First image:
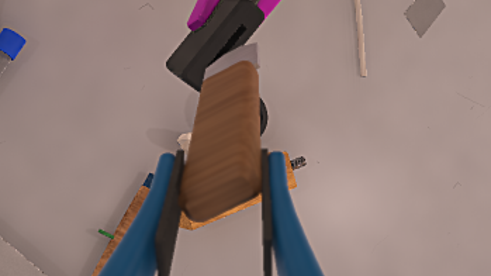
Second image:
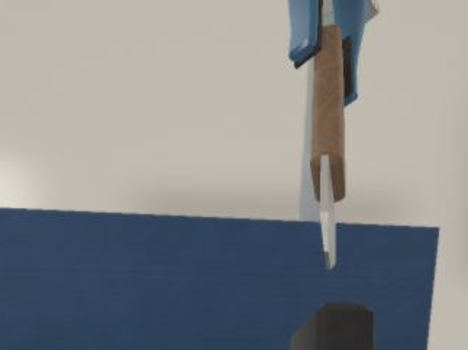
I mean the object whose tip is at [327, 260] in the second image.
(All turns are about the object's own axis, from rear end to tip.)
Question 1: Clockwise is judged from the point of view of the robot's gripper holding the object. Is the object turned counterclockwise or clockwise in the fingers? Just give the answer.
counterclockwise
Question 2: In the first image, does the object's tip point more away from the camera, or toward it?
away
